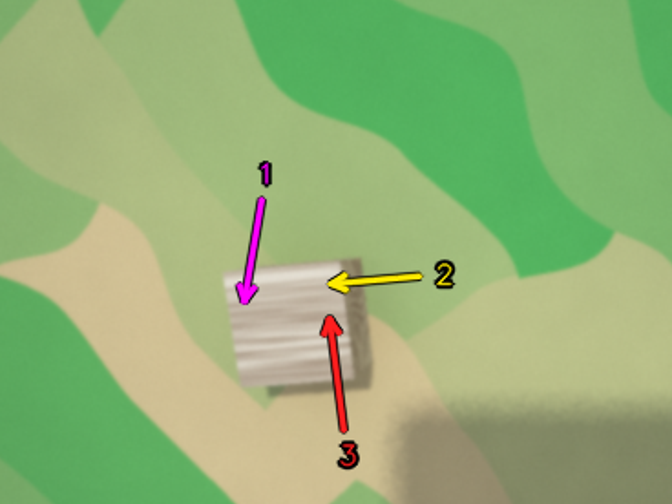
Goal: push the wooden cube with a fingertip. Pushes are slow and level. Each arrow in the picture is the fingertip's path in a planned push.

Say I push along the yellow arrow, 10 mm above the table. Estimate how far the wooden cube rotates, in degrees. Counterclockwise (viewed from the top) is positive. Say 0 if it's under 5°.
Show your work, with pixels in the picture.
The push goes from [419, 276] to [331, 283].
In the picture, it goes mostly left.
The center of mass is at [303, 319]. Projected to the push's height, it's at [309, 316].
The push's line passes above the center of mass.
Pushing left, above the center of mass, turns it counterclockwise.
Answer: 37
